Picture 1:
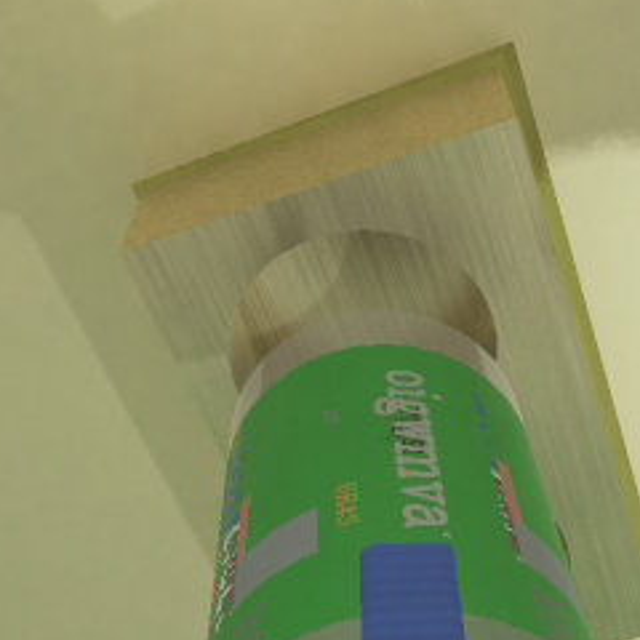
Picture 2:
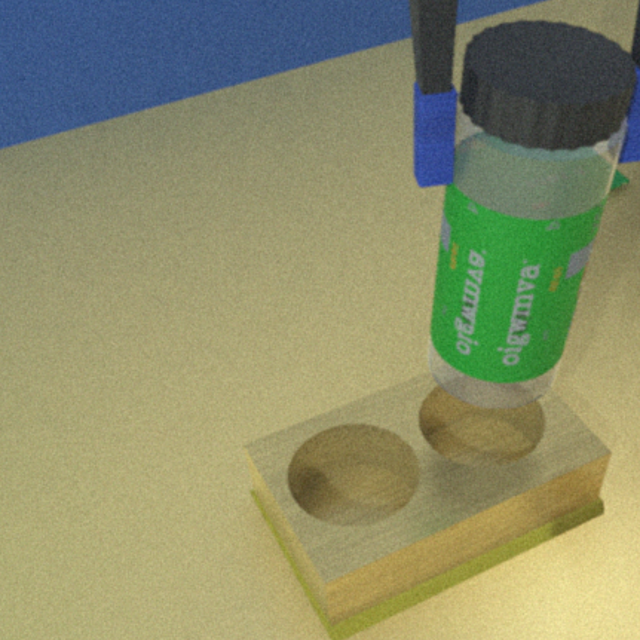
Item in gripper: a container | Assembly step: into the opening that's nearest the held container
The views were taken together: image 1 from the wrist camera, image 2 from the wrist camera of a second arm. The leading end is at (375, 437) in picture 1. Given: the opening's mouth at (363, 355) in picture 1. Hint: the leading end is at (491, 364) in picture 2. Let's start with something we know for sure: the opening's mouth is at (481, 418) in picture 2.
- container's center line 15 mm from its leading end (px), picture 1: (380, 485)
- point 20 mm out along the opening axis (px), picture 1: (365, 411)
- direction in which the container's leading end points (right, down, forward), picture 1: [-0.05, -0.50, 0.86]
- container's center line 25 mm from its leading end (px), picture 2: (501, 311)
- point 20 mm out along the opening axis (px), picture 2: (485, 381)
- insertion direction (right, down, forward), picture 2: [0.01, 0.60, 0.80]
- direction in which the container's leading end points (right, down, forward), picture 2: [-0.05, 0.59, 0.81]
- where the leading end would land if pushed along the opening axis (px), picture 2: (485, 421)
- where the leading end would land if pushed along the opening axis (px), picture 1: (371, 349)
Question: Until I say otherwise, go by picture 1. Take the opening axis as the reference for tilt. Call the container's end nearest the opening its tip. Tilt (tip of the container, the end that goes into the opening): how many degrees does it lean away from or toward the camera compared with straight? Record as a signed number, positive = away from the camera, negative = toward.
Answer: 3.3°
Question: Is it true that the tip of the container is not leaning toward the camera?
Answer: Yes
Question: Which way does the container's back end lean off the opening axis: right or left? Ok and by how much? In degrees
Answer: right, 1.4 degrees
